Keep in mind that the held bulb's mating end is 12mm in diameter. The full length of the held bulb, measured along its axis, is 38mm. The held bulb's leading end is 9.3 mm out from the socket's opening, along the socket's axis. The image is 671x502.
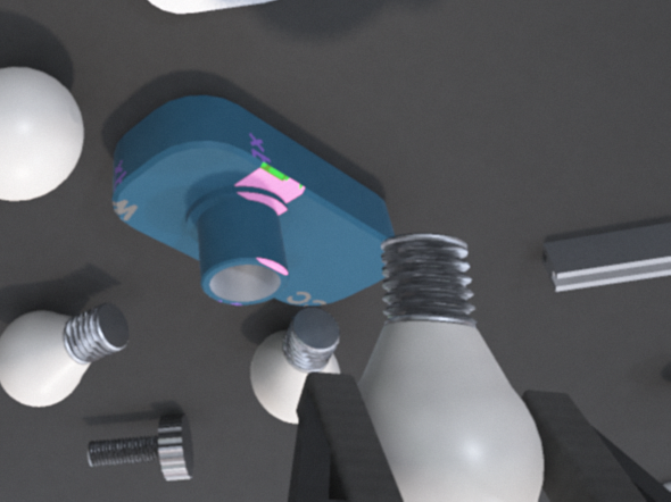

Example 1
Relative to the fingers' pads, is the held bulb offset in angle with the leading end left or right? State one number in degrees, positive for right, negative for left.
2
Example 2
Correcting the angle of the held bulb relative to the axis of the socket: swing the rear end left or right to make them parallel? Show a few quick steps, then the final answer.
Leading end at (422, 243)
30 mm back along its center line: (441, 476)
If it were straight, that would be at (494, 464)
The difference has a component of 46.4 px left
At about 8.79 px/mm, that's 46.4 / 8.79 = 5.3 mm
Its rear end leans asin(5.3 / 30) = 10° that way, so its leading end points right
=> right
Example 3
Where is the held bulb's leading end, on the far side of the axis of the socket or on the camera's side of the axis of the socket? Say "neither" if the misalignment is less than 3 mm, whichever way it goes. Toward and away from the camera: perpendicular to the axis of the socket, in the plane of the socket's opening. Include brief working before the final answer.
Leading end at (422, 243), socket at (245, 283)
Gap along the axis ≈ 9.3 mm
Pushed straight in, it lands at (406, 192)
Its miss has a component of 66.3 px towards the camera
Scale that way ≈ 3.34 px/mm
Offset = 66.3 / 3.34 = 19.9 mm
=> camera's side
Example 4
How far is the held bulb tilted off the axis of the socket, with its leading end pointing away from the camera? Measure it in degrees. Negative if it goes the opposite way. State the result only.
-17
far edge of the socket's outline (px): (251, 300)
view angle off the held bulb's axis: 75 deg
